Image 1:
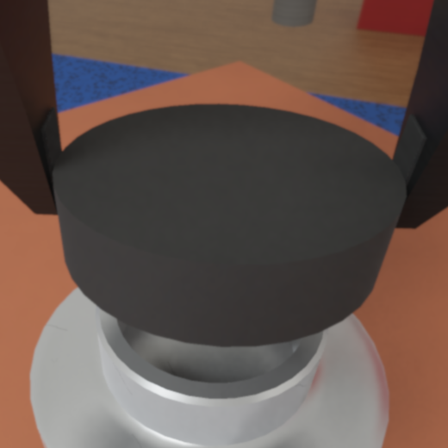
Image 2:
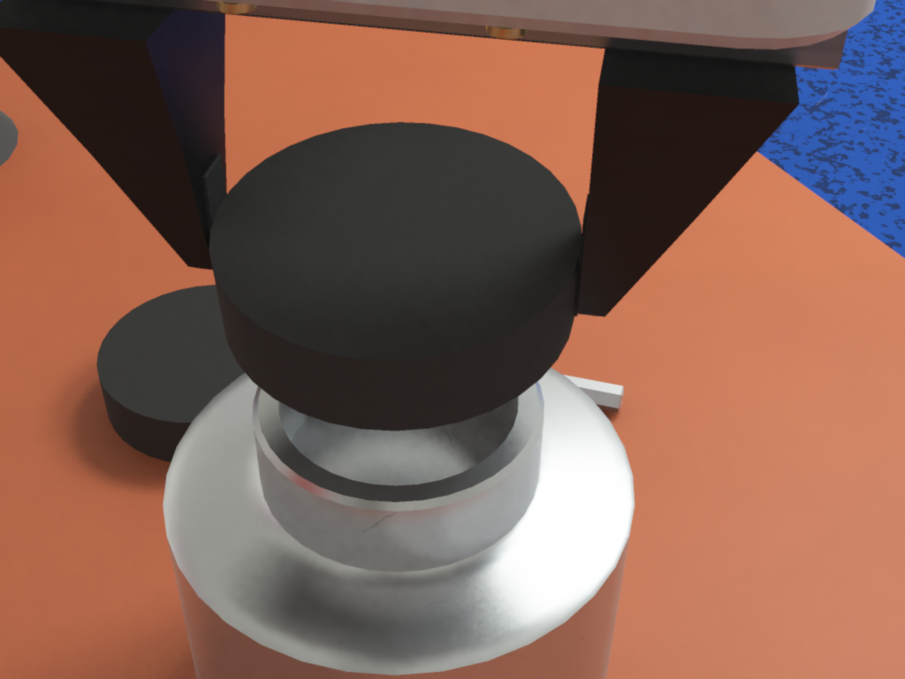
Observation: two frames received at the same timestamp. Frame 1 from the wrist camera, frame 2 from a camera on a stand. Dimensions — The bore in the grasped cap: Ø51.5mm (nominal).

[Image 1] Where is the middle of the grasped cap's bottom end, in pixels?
(216, 238)
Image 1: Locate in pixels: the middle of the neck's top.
(209, 304)
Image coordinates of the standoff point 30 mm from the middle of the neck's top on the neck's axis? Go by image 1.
(220, 184)
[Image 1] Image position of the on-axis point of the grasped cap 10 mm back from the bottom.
(220, 189)
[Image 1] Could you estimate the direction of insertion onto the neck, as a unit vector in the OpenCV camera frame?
[0.03, 0.71, 0.71]
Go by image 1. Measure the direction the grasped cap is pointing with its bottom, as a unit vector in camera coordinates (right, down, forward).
[0.02, 0.77, 0.64]
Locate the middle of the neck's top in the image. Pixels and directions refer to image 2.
(398, 397)
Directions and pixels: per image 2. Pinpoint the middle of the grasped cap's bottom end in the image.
(399, 299)
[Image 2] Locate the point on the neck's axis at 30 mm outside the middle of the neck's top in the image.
(395, 254)
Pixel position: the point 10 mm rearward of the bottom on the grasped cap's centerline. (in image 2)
(397, 252)
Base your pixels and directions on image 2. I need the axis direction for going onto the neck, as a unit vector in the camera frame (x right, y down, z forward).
[-0.01, 0.77, 0.64]
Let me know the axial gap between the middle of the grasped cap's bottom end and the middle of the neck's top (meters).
0.0197 m
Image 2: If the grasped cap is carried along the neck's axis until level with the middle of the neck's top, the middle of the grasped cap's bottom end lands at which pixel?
(401, 390)
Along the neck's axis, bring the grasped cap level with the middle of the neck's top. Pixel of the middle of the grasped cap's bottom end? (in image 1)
(209, 310)
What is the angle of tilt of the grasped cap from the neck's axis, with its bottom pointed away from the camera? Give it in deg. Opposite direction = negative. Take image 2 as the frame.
4.9
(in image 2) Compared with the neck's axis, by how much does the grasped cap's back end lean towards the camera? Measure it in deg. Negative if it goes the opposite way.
4.9
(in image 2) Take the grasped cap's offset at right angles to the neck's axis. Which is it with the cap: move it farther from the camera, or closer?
Move it closer to the camera, 1.8 mm.
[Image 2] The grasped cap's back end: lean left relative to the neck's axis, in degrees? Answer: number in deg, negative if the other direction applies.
1.2
